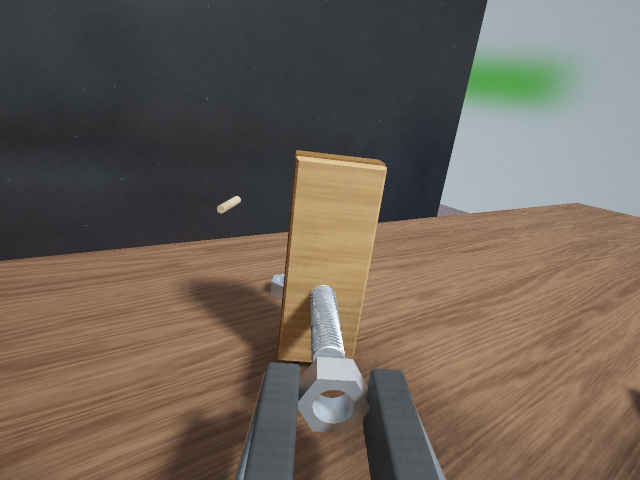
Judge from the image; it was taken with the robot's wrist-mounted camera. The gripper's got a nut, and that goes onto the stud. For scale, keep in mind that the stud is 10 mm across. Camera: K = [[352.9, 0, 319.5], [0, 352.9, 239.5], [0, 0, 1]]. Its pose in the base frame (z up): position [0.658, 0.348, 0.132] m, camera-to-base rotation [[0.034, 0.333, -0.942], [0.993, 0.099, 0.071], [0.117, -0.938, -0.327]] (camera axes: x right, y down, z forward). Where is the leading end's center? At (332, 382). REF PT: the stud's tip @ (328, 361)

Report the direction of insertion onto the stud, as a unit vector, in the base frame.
[-1.00, 0.00, 0.00]
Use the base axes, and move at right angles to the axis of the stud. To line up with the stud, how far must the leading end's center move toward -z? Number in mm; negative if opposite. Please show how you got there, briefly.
Move to the right ≈ -0.5 mm, along [0.00, 0.98, 0.20]
Move further from the camera ≈ -1.2 mm, along [0.00, 0.20, -0.98]
z: -0.5 × 0.2 + -1.2 × -0.98 = 1.1 mm
Answer: -1.1
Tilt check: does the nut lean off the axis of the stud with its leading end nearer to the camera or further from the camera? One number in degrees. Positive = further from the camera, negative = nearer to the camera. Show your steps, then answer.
Leading end at (332, 382)
10 mm back along its center line: (333, 411)
If it were straight, that would be at (335, 412)
The difference has a component of 0.6 px nearer to the camera
At about 3.25 px/mm, that's 0.6 / 3.25 = 0.2 mm
Its rear end leans asin(0.2 / 10) = 1° that way, so its leading end points further from the camera
Answer: 1
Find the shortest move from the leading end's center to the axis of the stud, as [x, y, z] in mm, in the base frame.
[0.0, -0.7, 1.1]
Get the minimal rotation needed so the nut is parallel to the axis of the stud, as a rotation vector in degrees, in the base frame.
[0, 1, 2]
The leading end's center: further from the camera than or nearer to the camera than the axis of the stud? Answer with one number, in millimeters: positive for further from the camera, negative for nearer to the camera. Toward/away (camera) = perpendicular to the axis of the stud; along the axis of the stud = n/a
1.2
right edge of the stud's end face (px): (345, 359)
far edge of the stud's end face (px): (329, 374)
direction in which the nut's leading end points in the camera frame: [-0.01, -0.32, 0.95]
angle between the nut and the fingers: 0°
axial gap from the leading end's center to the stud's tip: 7.2 mm
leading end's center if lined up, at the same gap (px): (330, 379)
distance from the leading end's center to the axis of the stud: 1.3 mm
